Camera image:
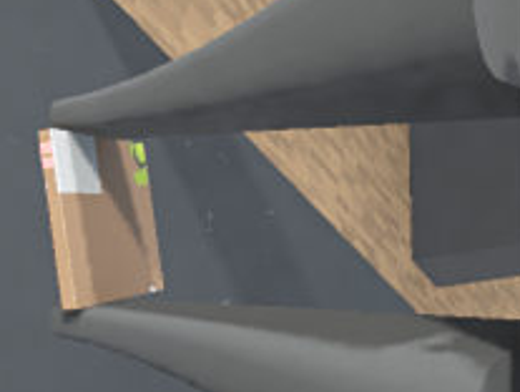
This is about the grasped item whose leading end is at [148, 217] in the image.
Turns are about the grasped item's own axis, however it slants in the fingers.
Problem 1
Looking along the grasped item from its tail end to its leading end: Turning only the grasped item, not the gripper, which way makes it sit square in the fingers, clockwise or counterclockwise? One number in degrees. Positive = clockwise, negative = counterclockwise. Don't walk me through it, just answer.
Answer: 8
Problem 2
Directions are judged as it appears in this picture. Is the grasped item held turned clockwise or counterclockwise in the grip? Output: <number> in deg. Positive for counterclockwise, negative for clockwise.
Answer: 8
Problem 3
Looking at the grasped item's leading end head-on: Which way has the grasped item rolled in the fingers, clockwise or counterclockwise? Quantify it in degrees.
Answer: Clockwise, 8 deg
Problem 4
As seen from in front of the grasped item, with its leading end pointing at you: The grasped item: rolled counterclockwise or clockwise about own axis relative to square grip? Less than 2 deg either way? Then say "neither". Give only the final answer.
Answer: Clockwise
